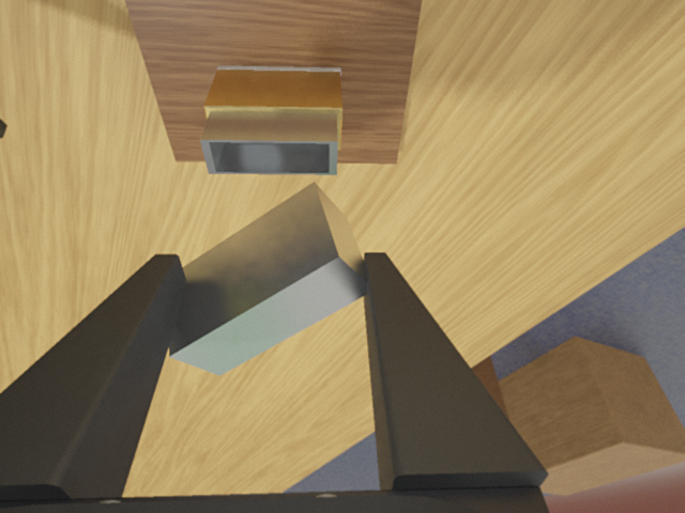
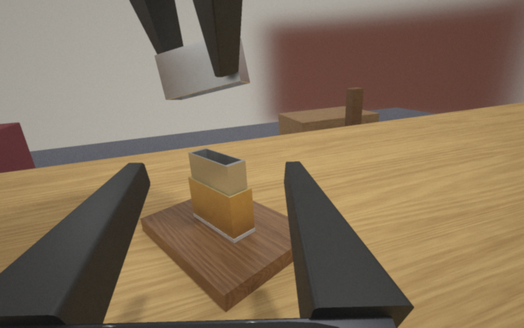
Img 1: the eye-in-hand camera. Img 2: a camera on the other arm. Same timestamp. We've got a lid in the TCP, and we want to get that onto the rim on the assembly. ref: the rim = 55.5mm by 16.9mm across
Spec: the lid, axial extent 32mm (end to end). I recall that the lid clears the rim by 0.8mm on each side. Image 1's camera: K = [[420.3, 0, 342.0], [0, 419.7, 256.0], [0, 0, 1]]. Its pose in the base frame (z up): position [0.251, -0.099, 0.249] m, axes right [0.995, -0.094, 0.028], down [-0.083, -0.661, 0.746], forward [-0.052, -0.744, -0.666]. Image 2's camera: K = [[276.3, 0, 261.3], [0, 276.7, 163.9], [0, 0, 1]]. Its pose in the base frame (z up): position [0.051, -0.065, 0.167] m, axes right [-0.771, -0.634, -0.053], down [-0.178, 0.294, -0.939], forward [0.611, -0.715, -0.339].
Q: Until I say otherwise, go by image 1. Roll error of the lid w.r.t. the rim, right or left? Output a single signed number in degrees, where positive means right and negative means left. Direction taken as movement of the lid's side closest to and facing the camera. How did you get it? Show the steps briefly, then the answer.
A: Across its leading end, its midline runs from [193, 287] to [331, 200]
Matched to the rim, that would run from [167, 260] to [343, 232]
So it's rolled about 32° left
=> -32
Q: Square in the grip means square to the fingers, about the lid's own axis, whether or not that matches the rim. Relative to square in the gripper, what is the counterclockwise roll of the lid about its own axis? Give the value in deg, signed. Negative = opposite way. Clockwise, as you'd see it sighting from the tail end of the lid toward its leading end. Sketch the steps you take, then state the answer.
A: Across its leading end, its midline runs from [193, 287] to [331, 200]
Square in the fingers, that would run from [168, 261] to [343, 231]
So it's rolled about 31° counterclockwise
=> +31
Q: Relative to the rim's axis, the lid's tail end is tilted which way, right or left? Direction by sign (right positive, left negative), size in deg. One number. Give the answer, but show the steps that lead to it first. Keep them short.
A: Leading end at [259, 246]
30 mm back along its center line: [271, 318]
If it were straight, that would be at [248, 320]
The difference has a component of 22.6 px right
At about 3.44 px/mm, that's 22.6 / 3.44 = 6.6 mm
Its tail end leans asin(6.6 / 30) = 13° that way, so its leading end points left
=> +13
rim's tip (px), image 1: [271, 158]
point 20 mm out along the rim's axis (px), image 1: [266, 188]
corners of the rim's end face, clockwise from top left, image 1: [199, 139], [337, 141], [336, 175], [208, 174]
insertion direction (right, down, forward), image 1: [-0.03, -0.75, 0.67]
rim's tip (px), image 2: [214, 156]
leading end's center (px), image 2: [208, 91]
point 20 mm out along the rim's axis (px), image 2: [212, 131]
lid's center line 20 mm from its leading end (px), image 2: [201, 63]
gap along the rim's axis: 50.0 mm
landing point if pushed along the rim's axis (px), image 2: [215, 156]
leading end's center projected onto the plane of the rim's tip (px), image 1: [271, 159]
